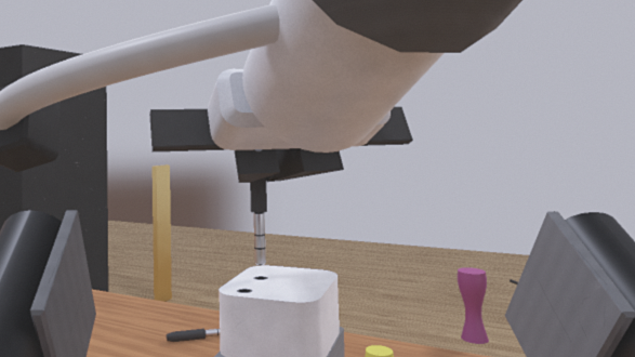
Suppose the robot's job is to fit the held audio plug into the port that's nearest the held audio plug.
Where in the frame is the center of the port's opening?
[260, 278]
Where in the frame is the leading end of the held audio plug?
[260, 264]
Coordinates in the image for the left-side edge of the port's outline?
[255, 278]
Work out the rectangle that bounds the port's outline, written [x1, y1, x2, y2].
[255, 276, 266, 279]
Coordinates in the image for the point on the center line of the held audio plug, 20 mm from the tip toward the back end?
[259, 229]
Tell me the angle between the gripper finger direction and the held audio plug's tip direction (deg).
63
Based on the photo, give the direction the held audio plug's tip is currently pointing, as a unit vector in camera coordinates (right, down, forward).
[0.02, 1.00, -0.06]
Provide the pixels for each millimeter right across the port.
1.7
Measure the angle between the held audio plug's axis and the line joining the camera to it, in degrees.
76
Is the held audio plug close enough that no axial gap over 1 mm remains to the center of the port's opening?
no
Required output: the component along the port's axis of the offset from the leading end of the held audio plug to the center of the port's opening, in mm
7.7
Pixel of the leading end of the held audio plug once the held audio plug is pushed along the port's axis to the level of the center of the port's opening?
[260, 278]
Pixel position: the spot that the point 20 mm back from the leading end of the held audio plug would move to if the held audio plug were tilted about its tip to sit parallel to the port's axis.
[259, 229]
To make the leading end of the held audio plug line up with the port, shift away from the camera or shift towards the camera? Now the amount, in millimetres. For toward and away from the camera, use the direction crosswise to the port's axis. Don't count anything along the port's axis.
Unclear from this view: somewhere between 8.0 mm towards and 2.0 mm away. A closer look or another angle would help.
